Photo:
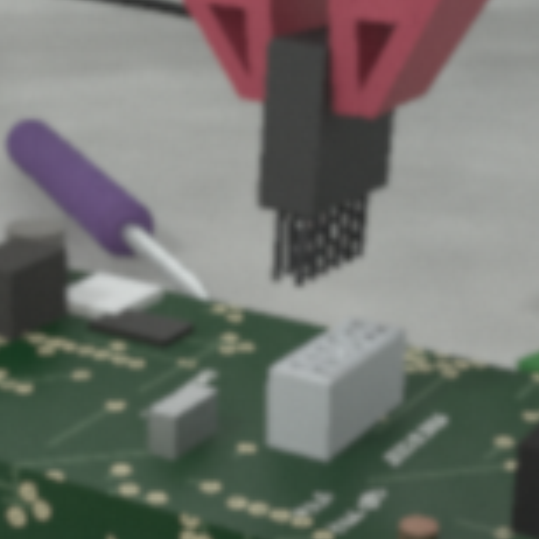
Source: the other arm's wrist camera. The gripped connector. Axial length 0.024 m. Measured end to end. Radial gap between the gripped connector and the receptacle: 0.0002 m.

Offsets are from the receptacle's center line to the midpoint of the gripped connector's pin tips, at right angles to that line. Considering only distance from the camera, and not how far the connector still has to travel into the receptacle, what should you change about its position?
Move it closer to the camera
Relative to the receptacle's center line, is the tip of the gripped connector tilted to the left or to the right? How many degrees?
2.1 degrees left
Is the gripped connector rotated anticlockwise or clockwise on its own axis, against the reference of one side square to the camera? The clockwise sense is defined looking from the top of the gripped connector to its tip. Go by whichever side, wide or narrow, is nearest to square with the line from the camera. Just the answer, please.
Clockwise
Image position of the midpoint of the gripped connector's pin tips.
(318, 268)
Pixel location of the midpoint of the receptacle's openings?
(340, 345)
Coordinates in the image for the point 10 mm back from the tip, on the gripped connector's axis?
(326, 171)
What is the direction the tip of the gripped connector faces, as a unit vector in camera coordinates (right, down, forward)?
[-0.08, 0.95, 0.31]
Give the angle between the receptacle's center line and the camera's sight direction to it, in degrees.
68.2
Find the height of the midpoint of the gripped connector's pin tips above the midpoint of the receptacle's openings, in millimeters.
6.8
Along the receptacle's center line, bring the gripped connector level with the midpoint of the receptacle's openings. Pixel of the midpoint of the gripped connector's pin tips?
(316, 331)
